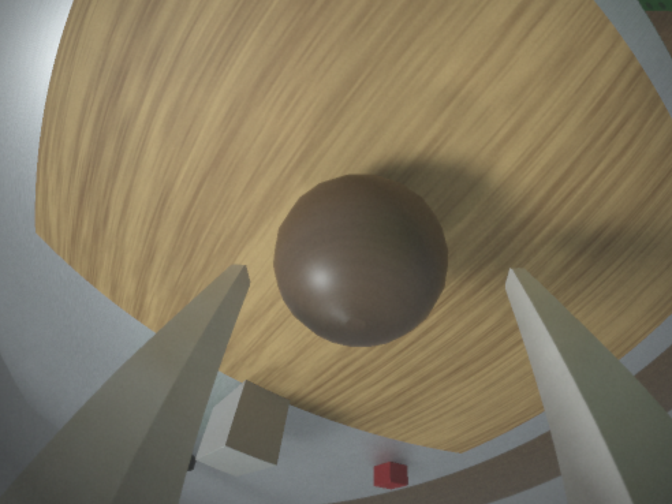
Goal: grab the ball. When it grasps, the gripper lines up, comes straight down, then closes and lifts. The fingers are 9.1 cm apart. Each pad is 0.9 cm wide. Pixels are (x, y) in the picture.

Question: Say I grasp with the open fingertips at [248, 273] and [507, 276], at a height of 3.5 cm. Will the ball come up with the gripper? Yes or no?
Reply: Yes
